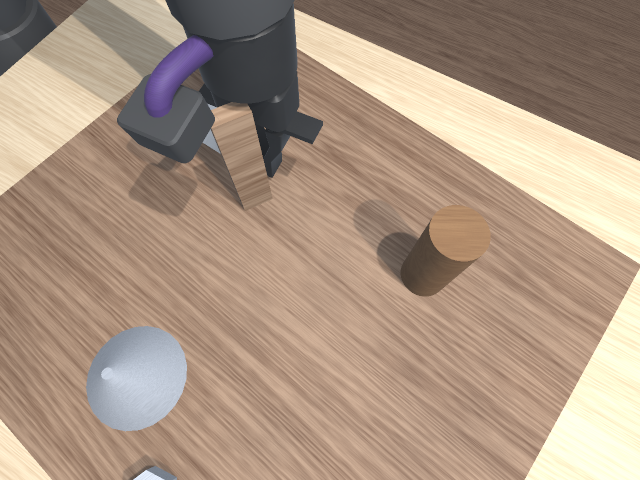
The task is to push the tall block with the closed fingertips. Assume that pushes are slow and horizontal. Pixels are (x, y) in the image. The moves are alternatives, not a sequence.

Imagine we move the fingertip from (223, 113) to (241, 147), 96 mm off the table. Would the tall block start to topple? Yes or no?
Yes

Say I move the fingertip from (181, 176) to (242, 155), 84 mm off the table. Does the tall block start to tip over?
Yes.
